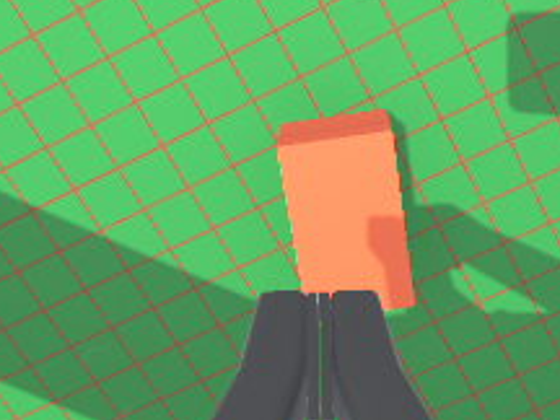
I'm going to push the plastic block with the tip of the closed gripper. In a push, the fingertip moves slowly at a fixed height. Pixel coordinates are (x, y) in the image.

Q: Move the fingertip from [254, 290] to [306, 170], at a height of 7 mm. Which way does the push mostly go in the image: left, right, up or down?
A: up

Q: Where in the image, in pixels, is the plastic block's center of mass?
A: [346, 214]

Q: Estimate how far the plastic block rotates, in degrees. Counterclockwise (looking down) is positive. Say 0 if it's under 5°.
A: -13
